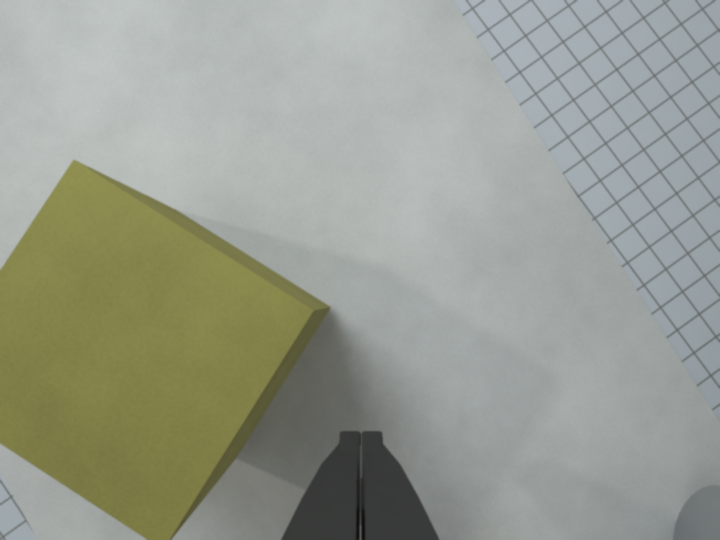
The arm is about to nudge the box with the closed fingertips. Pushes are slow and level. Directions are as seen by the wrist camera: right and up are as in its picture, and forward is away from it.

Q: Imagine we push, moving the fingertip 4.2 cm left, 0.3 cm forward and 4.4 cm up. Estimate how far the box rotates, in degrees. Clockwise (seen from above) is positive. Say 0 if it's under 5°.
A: -24

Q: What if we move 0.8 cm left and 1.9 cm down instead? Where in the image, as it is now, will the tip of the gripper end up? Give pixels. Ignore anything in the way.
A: (333, 509)

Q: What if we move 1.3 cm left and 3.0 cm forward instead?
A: (325, 418)
